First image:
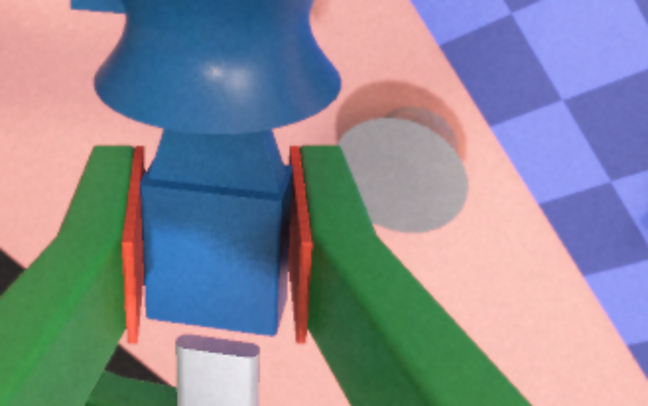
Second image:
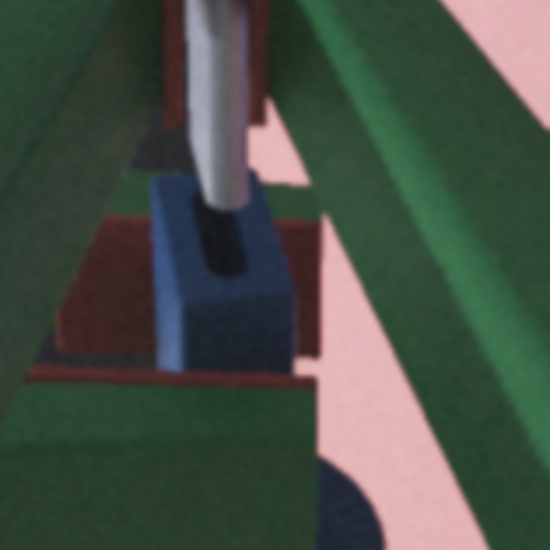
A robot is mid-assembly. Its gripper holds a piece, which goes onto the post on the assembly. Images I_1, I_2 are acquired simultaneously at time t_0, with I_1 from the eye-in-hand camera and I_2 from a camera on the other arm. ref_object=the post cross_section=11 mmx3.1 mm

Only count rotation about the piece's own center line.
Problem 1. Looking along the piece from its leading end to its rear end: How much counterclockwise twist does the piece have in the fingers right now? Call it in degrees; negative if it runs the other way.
13

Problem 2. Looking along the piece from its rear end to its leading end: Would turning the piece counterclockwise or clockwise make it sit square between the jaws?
counterclockwise

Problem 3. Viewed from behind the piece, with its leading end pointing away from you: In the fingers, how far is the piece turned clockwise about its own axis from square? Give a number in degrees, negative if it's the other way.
13

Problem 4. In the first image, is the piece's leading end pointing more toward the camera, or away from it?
away
